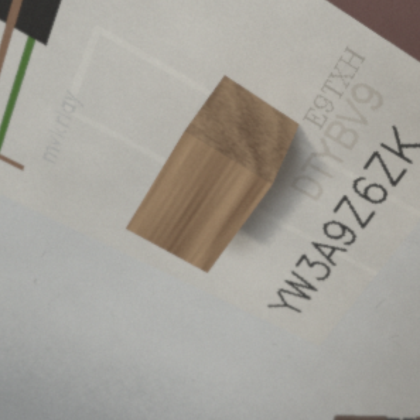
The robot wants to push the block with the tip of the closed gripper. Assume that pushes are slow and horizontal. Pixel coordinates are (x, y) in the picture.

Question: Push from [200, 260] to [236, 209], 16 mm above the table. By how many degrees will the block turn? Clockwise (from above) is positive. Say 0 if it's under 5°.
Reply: -32
